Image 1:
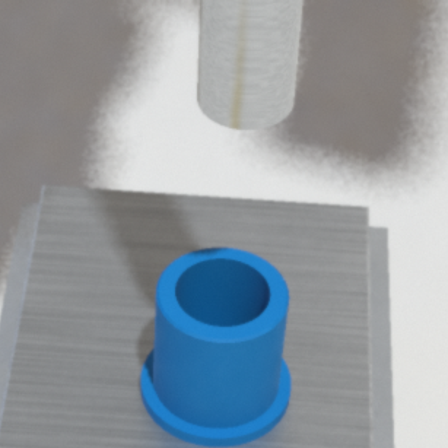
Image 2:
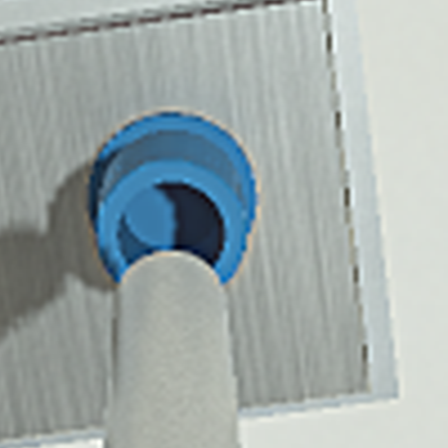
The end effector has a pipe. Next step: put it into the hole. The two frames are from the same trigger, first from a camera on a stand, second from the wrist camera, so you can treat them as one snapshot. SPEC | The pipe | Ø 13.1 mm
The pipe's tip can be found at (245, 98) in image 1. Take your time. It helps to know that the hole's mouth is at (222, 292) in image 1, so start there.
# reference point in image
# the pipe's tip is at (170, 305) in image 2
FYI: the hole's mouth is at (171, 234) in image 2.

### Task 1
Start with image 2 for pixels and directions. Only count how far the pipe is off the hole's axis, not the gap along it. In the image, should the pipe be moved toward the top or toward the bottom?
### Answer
Bottom
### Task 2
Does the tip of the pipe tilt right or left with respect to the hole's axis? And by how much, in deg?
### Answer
0 degrees
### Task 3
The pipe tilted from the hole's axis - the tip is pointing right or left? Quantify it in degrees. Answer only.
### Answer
0 degrees
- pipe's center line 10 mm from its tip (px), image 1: (249, 38)
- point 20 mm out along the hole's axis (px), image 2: (170, 274)
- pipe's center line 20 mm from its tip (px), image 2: (171, 360)
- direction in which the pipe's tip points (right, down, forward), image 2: [-0.01, -0.36, 0.93]
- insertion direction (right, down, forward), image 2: [0.00, -0.35, 0.94]
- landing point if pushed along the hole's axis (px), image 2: (171, 226)
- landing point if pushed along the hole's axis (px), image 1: (229, 293)
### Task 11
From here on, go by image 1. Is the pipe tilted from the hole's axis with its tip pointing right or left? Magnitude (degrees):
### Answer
1 degree right
